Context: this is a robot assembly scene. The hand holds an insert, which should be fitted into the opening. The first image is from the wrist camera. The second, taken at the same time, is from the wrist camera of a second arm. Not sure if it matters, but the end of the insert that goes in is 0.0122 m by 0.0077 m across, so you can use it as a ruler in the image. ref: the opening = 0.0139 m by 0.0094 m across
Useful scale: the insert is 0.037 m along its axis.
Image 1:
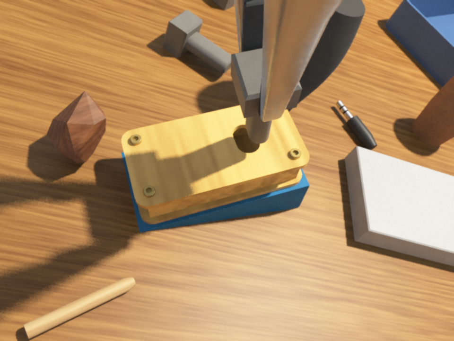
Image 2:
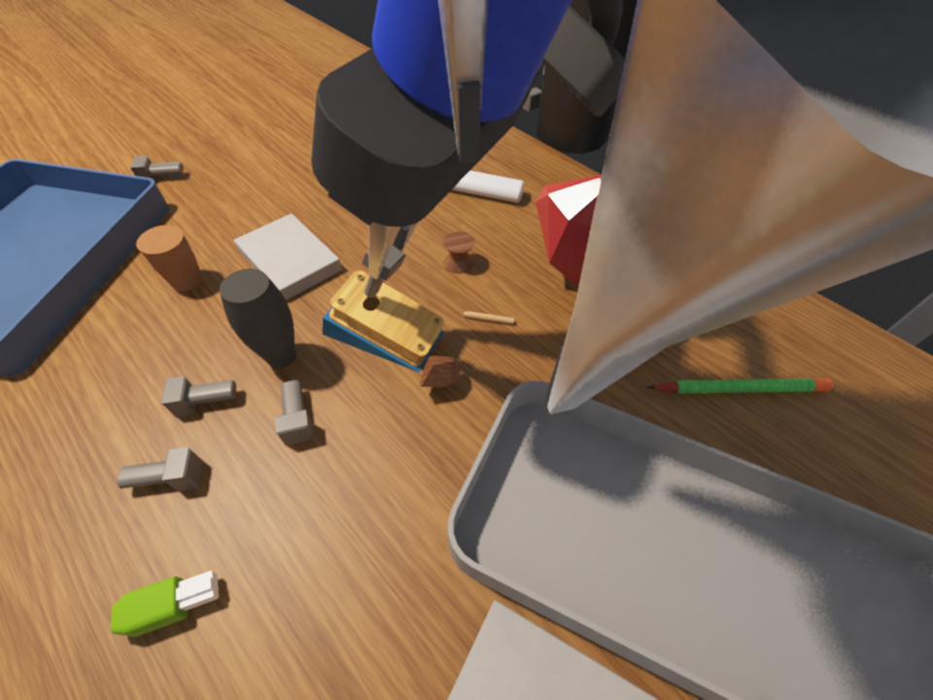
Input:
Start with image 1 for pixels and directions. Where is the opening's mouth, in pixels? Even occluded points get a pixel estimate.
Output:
(246, 138)
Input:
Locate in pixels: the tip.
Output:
(256, 130)
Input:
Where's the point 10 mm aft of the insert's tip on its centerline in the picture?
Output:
(259, 116)
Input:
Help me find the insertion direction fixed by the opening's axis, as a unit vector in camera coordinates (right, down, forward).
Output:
[-0.06, 0.50, 0.86]
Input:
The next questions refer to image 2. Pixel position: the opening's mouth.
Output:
(371, 302)
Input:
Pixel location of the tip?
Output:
(371, 291)
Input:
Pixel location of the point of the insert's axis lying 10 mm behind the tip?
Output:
(375, 281)
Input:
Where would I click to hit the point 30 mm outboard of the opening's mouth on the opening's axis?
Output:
(377, 274)
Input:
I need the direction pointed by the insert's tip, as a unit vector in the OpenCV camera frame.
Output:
[-0.40, 0.48, 0.78]
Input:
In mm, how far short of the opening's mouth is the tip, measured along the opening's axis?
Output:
7.8 mm
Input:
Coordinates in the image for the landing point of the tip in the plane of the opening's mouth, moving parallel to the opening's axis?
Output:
(370, 297)
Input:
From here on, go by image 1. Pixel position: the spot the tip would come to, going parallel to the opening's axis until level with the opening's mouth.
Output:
(254, 142)
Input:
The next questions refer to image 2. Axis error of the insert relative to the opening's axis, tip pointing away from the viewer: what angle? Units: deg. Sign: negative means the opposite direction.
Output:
-3.4
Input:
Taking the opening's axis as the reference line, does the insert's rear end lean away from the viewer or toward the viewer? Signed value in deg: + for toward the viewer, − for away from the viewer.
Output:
-3.4
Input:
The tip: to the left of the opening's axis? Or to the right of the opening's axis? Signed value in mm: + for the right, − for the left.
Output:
-1.5
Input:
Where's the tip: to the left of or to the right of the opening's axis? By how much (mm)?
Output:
1.5 mm left
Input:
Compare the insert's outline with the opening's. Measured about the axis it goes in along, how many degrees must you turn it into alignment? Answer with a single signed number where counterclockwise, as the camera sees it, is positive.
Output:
+4.2 degrees
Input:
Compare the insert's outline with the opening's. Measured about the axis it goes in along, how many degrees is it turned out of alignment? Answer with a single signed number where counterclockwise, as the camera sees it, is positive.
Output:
-4.2 degrees
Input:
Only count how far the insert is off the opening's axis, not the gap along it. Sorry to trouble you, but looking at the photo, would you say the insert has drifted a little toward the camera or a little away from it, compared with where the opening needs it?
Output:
away
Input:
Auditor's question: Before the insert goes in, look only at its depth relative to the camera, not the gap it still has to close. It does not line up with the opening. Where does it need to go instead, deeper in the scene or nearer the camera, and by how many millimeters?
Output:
Nearer the camera, 3.3 mm
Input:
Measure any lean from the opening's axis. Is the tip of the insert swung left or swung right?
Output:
It's swung left.
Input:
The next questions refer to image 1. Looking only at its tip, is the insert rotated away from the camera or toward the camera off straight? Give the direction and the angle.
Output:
Away from the camera, 6.8°
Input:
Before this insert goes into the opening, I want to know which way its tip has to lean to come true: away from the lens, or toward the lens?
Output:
Toward the lens
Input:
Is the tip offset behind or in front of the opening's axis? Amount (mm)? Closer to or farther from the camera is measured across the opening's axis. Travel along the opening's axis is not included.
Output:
1.0 mm in front
